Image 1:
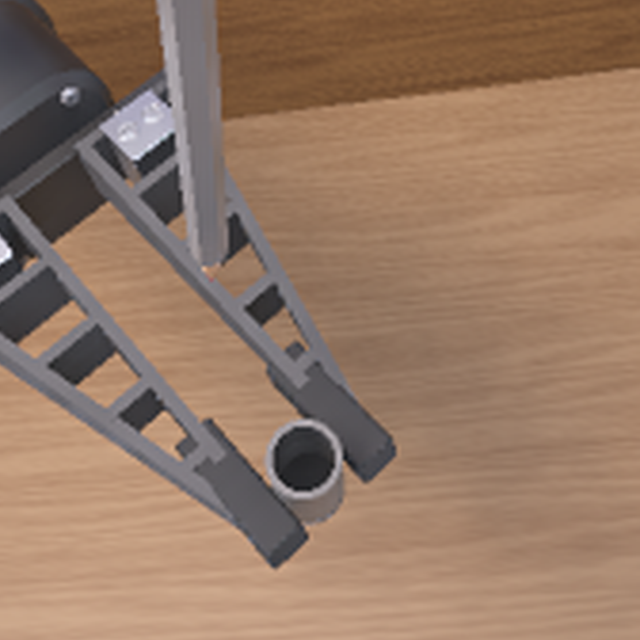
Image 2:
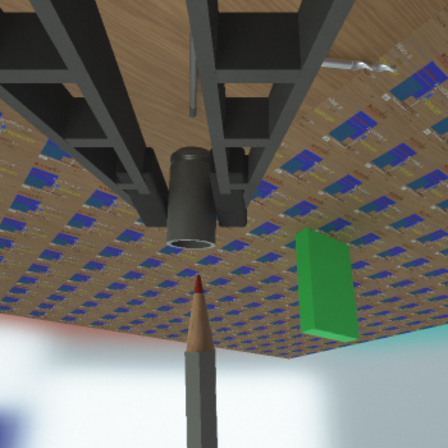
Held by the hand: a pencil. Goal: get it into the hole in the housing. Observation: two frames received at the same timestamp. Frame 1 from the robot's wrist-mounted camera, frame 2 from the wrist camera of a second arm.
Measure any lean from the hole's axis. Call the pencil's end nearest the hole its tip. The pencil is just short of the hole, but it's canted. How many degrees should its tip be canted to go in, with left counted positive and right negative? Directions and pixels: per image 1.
-4.2°

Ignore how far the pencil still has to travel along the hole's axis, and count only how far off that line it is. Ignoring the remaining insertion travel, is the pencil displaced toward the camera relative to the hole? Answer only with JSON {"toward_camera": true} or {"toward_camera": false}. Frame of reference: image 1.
{"toward_camera": false}

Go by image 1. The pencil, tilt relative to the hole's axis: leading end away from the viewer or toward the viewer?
Away

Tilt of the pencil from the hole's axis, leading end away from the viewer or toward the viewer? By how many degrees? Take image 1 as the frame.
1.8° away
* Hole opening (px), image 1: x=303, y=458
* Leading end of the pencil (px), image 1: x=212, y=279
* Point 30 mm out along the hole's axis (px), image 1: x=296, y=423
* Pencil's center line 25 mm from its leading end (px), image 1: x=208, y=236
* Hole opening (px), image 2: x=191, y=244
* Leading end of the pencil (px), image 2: x=198, y=274
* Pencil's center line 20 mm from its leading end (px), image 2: x=200, y=361
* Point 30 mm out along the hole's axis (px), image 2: x=187, y=336
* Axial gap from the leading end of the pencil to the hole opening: 14.8 mm
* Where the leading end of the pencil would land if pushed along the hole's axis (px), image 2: x=200, y=213
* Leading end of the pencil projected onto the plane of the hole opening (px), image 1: x=219, y=301
